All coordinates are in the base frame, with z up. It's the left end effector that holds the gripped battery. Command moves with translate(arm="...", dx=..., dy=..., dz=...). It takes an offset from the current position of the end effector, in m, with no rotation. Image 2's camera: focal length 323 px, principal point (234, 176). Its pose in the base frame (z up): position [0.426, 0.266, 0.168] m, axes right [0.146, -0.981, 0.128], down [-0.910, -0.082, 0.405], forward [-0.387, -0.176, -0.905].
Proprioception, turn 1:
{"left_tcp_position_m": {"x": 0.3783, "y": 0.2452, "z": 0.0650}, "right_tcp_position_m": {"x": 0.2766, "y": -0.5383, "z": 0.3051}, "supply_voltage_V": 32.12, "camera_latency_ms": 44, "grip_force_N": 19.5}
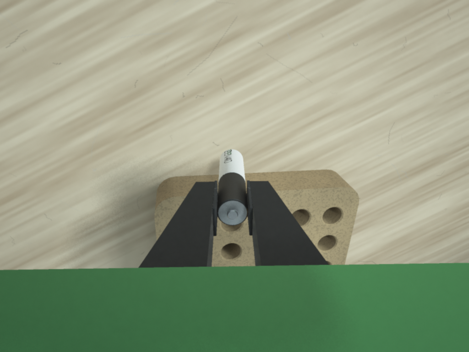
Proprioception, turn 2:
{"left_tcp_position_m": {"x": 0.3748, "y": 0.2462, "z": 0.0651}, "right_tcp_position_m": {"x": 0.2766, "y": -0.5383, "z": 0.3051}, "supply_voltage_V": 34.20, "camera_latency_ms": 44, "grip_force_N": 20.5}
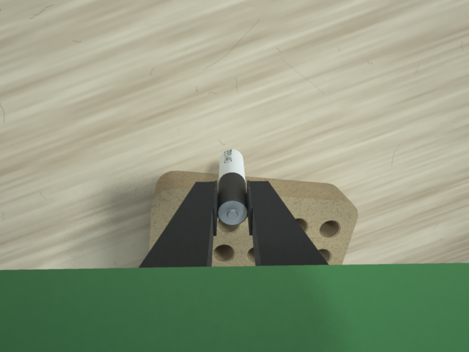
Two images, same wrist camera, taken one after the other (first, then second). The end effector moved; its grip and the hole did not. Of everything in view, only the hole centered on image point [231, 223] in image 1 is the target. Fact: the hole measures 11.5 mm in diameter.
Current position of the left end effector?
{"x": 0.3748, "y": 0.2462, "z": 0.0651}
